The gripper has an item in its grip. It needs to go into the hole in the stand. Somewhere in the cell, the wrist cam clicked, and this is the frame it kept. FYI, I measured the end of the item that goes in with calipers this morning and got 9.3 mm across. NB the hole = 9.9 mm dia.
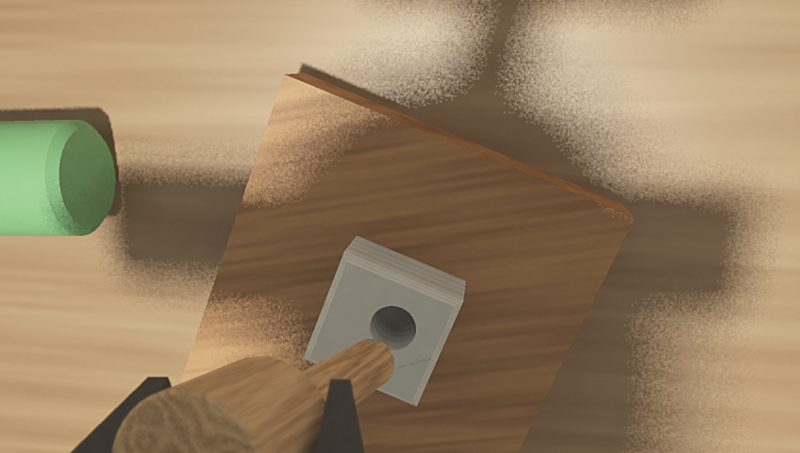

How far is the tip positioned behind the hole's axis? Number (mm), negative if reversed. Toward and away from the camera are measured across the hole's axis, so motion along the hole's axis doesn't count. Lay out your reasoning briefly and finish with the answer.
Tip at [373, 361], hole at [392, 328]
Gap along the axis ≈ 12.6 mm
Pushed straight in, it lands at [382, 336]
Its miss has a component of 11.9 px away from the viewer
Scale that way ≈ 4.42 px/mm
Offset = 11.9 / 4.42 = 2.7 mm
Final answer: +2.7

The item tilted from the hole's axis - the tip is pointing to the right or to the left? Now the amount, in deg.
right, 13°

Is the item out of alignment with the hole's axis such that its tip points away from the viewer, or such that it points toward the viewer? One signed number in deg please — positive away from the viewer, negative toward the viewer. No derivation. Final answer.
+8

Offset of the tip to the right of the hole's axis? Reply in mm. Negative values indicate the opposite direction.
-1.3

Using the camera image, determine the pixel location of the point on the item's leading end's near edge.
[380, 344]

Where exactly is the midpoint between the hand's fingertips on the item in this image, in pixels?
[254, 426]

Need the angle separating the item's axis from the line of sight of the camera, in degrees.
23°

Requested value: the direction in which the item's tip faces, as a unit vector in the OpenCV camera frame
[0.29, -0.02, 0.96]

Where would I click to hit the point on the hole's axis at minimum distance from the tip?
[383, 352]

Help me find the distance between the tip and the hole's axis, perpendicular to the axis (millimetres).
3.0 mm
